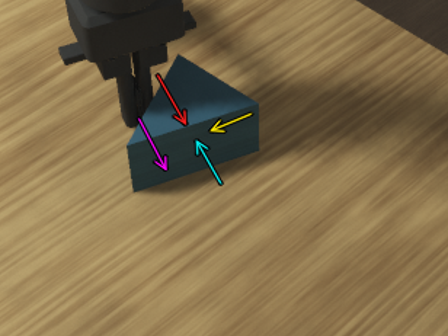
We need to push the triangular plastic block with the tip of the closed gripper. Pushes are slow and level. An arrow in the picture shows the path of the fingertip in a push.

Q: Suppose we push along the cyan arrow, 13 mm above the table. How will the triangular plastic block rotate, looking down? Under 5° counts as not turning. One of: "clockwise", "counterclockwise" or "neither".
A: neither

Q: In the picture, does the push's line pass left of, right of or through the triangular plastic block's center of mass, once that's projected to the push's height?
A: Through it

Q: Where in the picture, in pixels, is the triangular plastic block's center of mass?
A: [190, 123]

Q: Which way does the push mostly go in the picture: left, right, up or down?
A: up

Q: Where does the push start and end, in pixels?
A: From [220, 183] to [196, 141]
